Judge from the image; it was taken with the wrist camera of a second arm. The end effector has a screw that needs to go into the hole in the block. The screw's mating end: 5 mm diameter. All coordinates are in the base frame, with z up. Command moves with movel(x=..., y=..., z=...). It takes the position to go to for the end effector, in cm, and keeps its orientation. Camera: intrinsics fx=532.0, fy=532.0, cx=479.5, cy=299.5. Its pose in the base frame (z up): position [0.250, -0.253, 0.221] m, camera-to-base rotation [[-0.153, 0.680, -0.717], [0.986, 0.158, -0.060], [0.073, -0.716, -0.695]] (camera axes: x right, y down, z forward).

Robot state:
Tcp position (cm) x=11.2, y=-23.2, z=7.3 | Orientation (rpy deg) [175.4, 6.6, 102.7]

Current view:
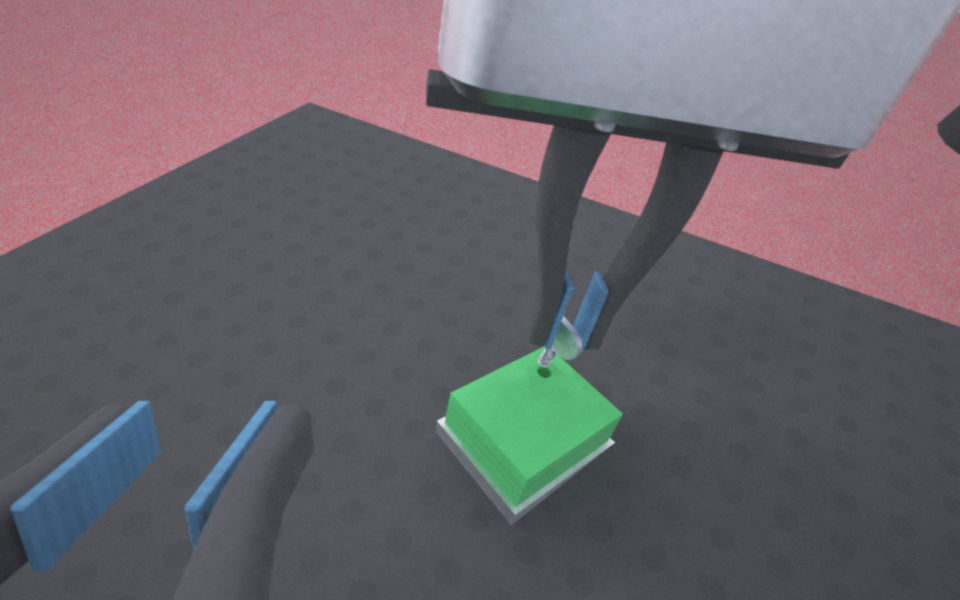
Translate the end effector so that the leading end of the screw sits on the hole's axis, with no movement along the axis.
movel(x=11.6, y=-23.1, z=7.3)
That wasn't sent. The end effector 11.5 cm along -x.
movel(x=-0.3, y=-23.2, z=7.3)
